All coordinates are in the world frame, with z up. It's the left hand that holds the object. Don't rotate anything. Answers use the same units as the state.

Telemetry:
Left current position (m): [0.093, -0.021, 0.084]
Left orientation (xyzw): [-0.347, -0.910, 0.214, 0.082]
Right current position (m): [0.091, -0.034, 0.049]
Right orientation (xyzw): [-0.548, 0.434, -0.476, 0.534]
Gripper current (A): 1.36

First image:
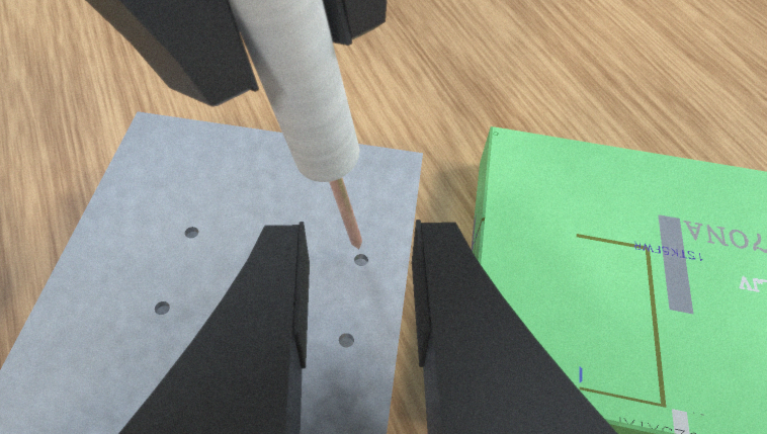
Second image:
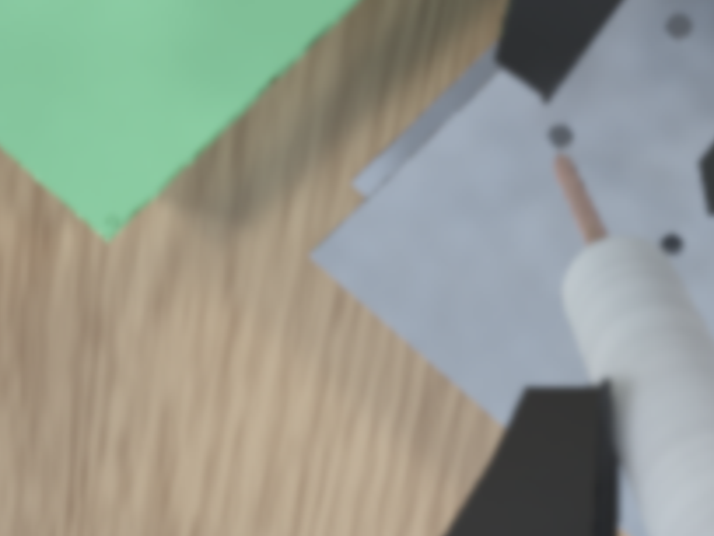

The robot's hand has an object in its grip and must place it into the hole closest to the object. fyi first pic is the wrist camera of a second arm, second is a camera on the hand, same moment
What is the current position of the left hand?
[0.093, -0.021, 0.084]
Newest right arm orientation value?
[-0.548, 0.434, -0.476, 0.534]
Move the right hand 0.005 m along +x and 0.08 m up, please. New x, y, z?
[0.096, -0.034, 0.129]
